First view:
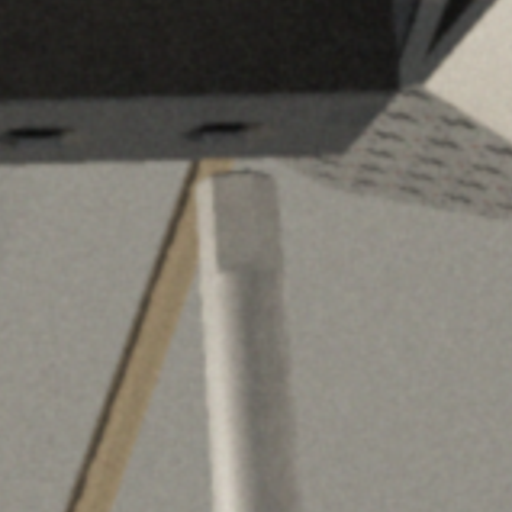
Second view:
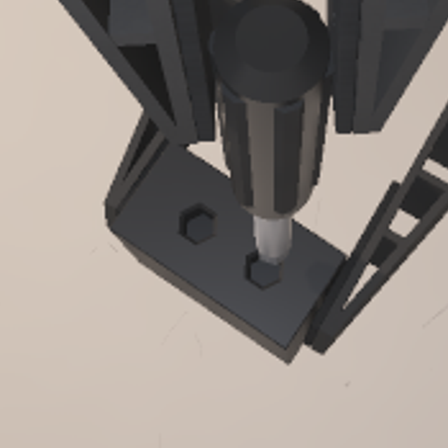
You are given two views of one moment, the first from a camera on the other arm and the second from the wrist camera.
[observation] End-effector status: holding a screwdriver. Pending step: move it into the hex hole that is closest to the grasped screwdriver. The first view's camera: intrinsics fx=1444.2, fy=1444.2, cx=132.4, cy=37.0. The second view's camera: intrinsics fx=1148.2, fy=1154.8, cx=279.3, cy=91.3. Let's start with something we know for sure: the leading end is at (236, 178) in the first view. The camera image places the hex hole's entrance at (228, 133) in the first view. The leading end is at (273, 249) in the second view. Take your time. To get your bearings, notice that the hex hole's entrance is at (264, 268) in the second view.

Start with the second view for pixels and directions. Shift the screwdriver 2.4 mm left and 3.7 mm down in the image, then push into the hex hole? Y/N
No. Swing the screwdriver's back end 2 deg down in the image, pivoting on its leading end. Roll it 14 deg clockwise, as seen from its back end. Then make that move, and push it straight in.
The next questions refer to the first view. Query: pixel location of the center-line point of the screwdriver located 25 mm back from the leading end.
(253, 437)
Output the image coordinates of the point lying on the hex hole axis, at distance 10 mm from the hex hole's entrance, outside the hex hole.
(234, 229)
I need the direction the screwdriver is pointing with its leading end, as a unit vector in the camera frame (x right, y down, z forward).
[-0.04, -0.94, 0.34]
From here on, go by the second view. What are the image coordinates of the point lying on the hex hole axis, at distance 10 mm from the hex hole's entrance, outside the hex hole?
(262, 261)
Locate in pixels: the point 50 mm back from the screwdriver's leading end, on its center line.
(273, 197)
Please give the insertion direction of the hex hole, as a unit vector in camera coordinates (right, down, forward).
[0.02, 0.29, 0.96]
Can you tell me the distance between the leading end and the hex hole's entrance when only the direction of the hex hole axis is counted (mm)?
5.6 mm
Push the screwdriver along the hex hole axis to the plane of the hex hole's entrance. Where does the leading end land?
(274, 252)
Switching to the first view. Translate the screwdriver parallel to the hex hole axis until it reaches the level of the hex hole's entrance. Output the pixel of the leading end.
(232, 123)
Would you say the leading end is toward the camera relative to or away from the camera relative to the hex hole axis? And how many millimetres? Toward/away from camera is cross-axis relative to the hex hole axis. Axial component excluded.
toward, 4.3 mm
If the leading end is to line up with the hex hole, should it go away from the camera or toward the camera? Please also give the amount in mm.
away, 4.3 mm
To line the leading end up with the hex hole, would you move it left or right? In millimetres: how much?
left, 0.5 mm
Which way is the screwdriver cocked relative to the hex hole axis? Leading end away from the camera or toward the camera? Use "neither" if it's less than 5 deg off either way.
neither
